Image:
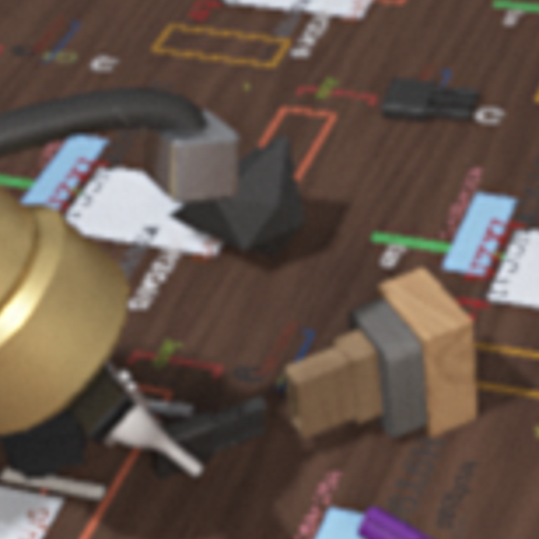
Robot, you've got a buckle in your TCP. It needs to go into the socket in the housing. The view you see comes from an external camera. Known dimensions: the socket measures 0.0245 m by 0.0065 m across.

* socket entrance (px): [294, 403]
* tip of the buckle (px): [262, 415]
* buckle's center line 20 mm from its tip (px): [214, 433]
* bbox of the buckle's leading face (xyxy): [258, 396, 266, 434]
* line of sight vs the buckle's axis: 75 deg
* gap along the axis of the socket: 13.4 mm
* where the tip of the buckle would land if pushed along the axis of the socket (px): [293, 402]
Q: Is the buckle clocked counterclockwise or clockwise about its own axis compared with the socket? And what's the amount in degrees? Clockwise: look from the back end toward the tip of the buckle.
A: Unclear from this view: somewhere between 24 deg clockwise and 4 deg counterclockwise. I'd look again from closer, or from another side.
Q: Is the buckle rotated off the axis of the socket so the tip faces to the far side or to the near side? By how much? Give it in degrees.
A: 1 deg to the far side
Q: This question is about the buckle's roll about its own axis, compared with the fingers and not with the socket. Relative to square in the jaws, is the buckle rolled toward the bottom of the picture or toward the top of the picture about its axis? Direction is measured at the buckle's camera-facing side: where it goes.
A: down
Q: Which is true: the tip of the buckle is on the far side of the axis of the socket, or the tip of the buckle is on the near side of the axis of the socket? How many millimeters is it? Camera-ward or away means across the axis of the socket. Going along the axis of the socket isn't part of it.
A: Unclear from this view: somewhere between 7.0 mm to the near side and 15.0 mm to the far side. I'd look again from closer, or from another side.
